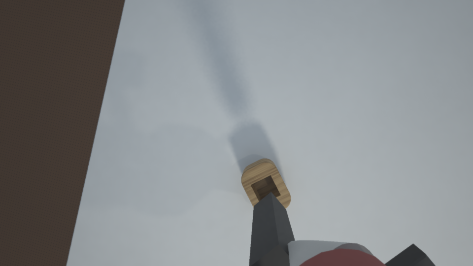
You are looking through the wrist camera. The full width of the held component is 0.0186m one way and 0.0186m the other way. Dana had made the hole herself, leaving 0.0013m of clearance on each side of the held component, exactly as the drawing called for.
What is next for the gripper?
Tilt the held component's tail end 2° nearer to the camera, pivoting on its leading end. Turn it 13° clockwise, as seen from its tail end. Shift the held component 1.2 mm to the left and 6.8 mm nearer to the camera. Then slide it straight in.
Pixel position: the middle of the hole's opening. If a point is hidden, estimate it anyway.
[265, 190]
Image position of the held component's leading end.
[269, 207]
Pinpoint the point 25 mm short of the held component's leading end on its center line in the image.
[271, 220]
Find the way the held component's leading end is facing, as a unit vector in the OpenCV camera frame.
[0.10, -0.05, 0.99]
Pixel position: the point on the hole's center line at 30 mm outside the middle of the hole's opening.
[266, 199]
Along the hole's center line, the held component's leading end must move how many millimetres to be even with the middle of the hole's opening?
Hard to tell when looking along the axis: probably 24 to 49 mm. A look from the side would settle it.
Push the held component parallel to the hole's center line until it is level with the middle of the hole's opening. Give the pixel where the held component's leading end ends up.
[268, 196]
